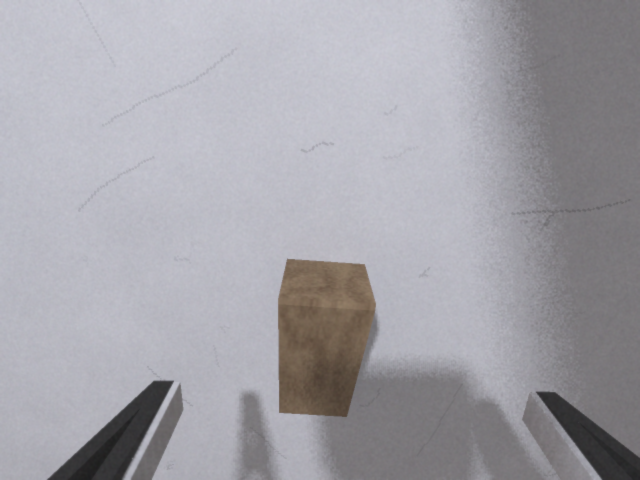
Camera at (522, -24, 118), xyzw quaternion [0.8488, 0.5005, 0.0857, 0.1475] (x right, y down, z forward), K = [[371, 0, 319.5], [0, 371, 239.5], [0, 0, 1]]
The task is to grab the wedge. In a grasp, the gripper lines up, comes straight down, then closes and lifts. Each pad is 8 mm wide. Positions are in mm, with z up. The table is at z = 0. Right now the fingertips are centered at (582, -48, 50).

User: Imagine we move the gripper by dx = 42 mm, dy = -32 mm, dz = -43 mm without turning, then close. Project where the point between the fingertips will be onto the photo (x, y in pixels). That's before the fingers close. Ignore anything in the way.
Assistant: (320, 426)

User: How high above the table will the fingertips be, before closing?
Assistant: 7 mm

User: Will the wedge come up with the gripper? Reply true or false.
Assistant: false

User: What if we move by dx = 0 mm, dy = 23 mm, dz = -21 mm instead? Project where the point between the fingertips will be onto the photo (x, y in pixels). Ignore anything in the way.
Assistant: (424, 310)

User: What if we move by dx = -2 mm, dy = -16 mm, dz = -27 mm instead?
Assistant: (296, 349)

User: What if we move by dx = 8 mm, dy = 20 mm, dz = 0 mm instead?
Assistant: (449, 391)

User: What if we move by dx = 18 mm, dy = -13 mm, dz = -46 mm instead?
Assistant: (335, 354)

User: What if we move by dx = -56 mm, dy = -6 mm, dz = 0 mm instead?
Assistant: (190, 205)
